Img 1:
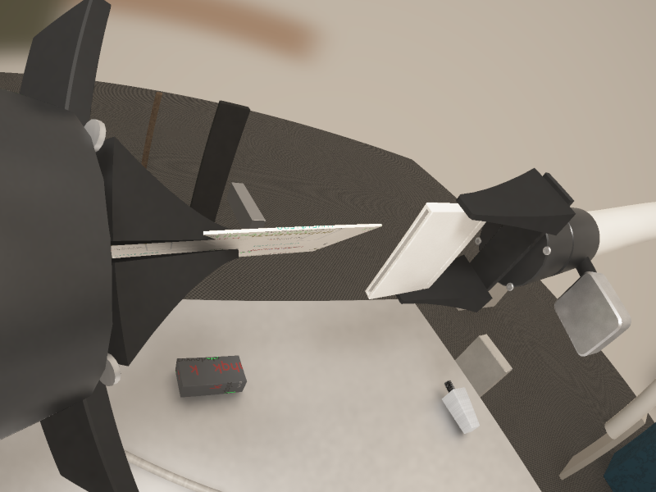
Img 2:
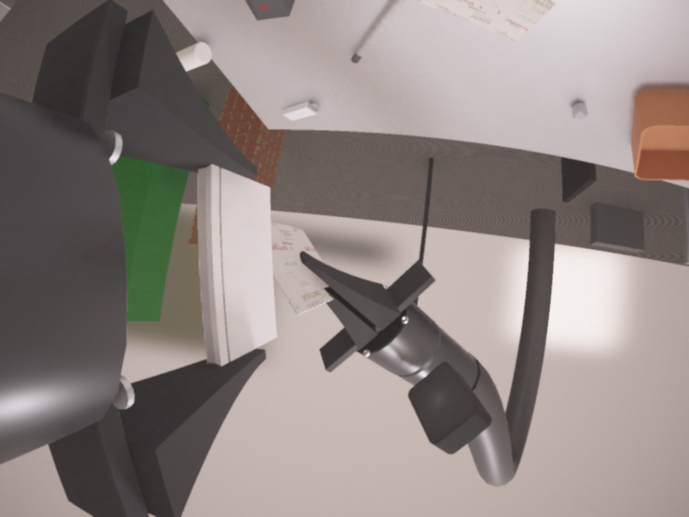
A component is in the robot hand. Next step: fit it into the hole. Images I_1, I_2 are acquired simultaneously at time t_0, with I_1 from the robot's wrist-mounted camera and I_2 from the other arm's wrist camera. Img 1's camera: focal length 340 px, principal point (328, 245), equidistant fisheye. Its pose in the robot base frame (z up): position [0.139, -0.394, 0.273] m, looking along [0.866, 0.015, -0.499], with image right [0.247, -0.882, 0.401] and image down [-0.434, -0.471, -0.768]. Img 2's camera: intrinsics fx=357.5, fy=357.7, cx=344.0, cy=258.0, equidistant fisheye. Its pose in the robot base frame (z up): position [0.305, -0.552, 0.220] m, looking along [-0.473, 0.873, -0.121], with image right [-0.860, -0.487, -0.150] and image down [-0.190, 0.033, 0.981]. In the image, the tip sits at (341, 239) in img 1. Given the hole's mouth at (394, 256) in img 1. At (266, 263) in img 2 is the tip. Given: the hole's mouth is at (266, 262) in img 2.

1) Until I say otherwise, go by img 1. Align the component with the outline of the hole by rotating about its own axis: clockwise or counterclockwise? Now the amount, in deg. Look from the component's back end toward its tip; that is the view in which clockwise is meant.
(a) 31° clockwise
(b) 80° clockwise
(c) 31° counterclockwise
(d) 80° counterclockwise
c

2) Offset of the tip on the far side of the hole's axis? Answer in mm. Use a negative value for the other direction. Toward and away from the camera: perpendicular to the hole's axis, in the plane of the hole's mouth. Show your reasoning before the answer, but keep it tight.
Img 1: tip at (341, 239), hole at (394, 256)
Img 2: tip at (266, 263), hole at (266, 262)
Let g be the gap along the axis, d the offset away from img 1's camera, and s the offset downward in img 1
s ≈ -8.7 mm
In img 1 it looks 20.1 mm out along the axis: 0.77 g + 0.63 d + 0.03 s = 20.1
In img 2 it looks -0.4 mm out along the axis: 0.43 g - 0.55 d + 0.71 s = -0.4
Solving: g = 21.4 mm, d = 6.2 mm
Answer: 6.2

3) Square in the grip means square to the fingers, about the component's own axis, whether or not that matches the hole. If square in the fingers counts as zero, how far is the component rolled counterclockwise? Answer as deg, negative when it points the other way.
9

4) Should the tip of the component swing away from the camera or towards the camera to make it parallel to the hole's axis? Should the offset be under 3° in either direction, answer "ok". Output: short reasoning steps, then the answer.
Tip at (341, 239)
50 mm back along its center line: (216, 247)
If it were straight, that would be at (216, 247)
The difference has a component of 0.1 px towards the camera
At about 0.49 px/mm, that's 0.1 / 0.49 = 0.2 mm
Its back end leans asin(0.2 / 50) = 0° that way
Answer: ok
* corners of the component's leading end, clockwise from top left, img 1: (314, 248), (379, 224), (379, 227), (314, 250)
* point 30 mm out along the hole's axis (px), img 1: (332, 263)
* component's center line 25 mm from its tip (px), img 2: (287, 262)
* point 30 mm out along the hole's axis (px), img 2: (294, 261)
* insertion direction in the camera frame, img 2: [-0.23, 0.01, -0.97]
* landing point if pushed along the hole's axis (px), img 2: (243, 265)
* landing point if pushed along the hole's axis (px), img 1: (383, 237)
